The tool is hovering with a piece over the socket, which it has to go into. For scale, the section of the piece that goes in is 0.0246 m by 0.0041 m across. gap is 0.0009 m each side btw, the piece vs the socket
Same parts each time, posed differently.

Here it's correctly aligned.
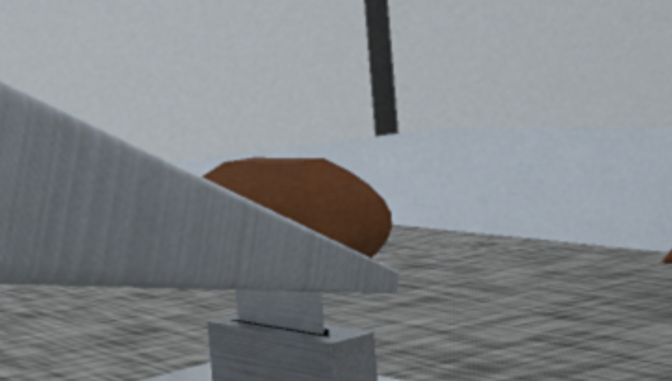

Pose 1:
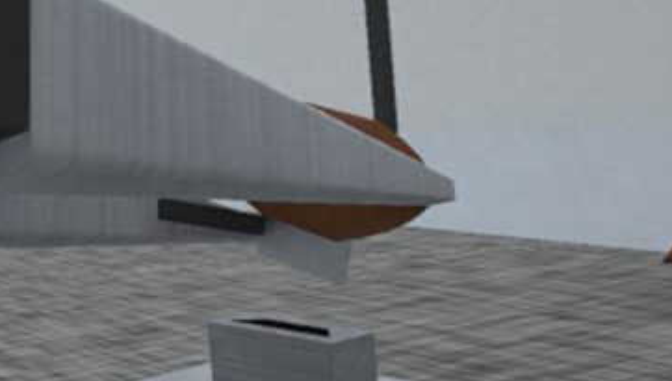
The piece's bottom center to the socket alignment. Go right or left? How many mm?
4.7 mm left
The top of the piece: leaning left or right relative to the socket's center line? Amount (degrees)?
12° right
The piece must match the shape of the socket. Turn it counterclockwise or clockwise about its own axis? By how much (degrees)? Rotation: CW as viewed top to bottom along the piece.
4° clockwise
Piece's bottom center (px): [304, 268]

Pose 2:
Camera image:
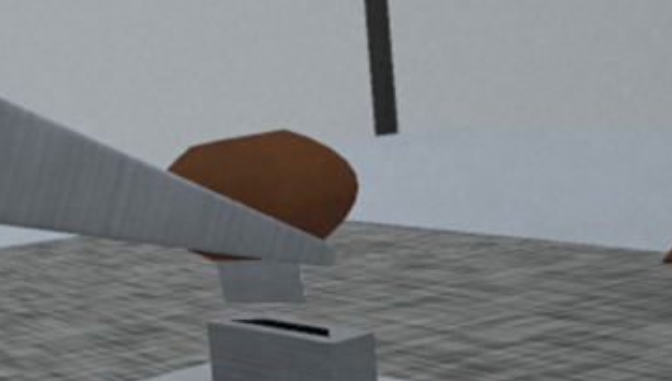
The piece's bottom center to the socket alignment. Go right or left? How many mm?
2.7 mm right
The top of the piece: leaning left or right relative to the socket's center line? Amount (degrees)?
7° left
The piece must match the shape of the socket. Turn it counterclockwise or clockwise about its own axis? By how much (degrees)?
1° counterclockwise
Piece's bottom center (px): [271, 300]

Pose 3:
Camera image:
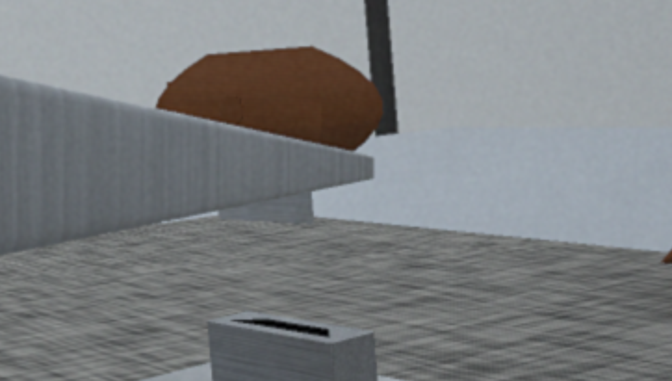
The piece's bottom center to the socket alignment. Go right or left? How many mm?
1.4 mm right
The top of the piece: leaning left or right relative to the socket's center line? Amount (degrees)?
0°
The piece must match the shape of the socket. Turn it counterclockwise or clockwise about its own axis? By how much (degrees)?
5° clockwise
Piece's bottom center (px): [271, 220]

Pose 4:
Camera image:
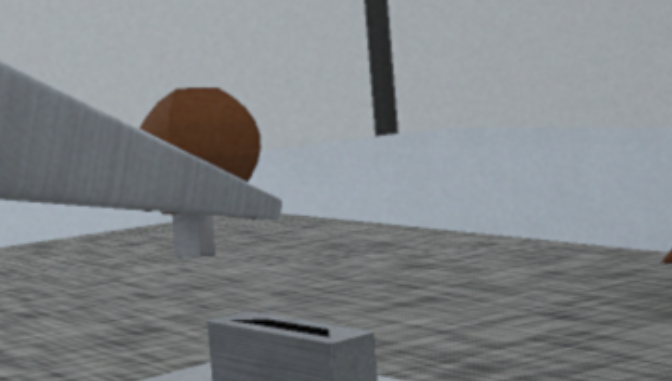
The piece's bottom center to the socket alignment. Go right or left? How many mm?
17.2 mm right
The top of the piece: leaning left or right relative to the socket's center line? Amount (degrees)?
1° right
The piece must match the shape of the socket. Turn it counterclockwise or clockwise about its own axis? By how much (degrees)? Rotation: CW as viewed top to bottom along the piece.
28° counterclockwise
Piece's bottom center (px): [196, 256]

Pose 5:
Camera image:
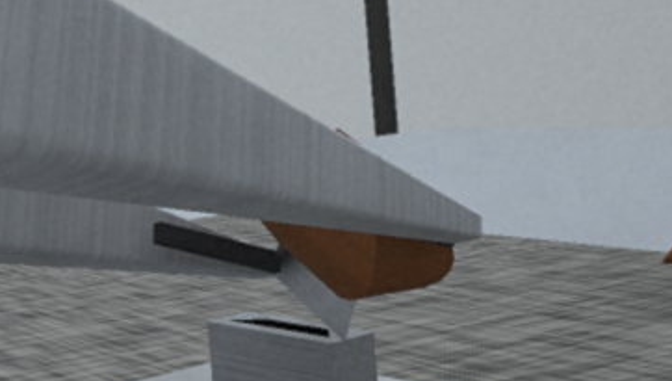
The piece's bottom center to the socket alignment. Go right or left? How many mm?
5.8 mm left
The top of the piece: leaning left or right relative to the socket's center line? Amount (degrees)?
15° right
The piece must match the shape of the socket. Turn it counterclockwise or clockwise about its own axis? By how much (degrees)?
9° counterclockwise
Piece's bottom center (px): [314, 305]

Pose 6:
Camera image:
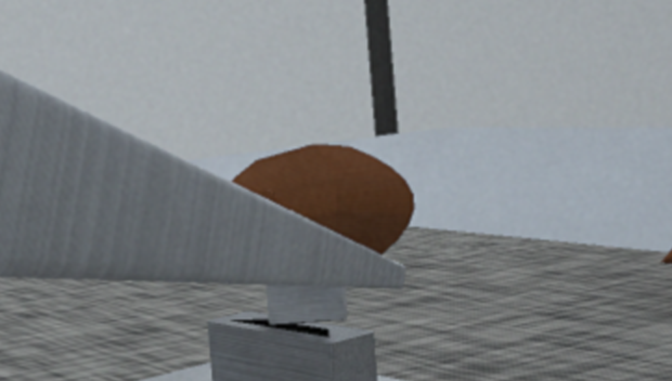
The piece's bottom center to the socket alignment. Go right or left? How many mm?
5.3 mm left
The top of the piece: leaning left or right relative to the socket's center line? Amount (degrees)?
1° right
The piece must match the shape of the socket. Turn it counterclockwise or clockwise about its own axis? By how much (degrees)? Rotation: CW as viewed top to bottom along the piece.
9° counterclockwise
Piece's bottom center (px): [313, 321]

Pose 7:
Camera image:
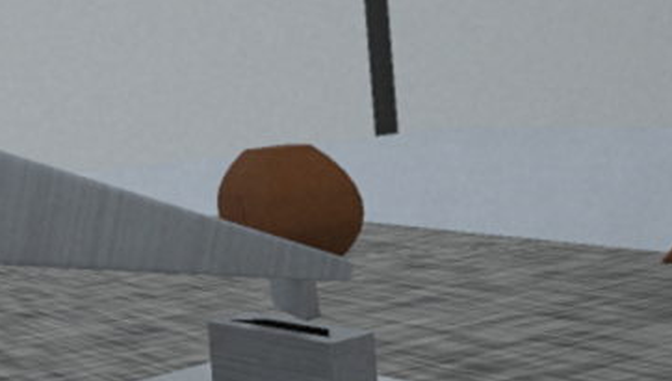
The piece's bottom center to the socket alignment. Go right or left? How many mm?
2.6 mm left
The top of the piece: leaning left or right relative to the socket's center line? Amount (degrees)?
3° left
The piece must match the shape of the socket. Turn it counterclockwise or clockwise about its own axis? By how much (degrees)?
29° counterclockwise
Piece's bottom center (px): [298, 312]
